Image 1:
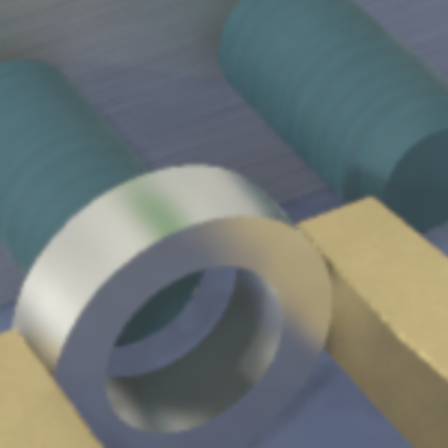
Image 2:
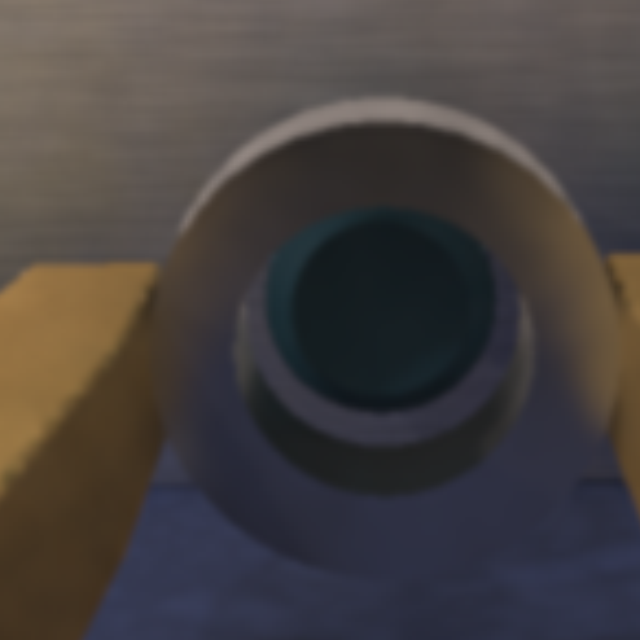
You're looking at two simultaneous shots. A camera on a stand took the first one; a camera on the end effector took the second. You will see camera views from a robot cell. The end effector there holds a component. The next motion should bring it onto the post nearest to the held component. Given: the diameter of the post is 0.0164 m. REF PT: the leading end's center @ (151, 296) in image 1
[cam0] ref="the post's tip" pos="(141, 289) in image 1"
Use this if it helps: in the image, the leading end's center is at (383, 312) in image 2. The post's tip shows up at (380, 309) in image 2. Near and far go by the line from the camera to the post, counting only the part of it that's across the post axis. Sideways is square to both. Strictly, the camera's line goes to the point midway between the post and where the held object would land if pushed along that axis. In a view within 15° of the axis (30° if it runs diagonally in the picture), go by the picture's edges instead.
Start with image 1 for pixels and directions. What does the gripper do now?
It's lined up and straight, so push it straight on.
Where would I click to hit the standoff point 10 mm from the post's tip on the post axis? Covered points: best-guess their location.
(189, 348)
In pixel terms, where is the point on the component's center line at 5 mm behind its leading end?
(175, 325)
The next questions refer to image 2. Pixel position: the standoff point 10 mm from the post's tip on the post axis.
(380, 352)
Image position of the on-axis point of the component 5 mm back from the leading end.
(383, 333)
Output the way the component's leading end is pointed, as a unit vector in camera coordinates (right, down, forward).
[0.03, -0.11, 0.99]
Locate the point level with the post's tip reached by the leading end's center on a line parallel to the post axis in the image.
(382, 305)
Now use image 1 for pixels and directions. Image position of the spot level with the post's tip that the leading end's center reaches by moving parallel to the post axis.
(143, 286)
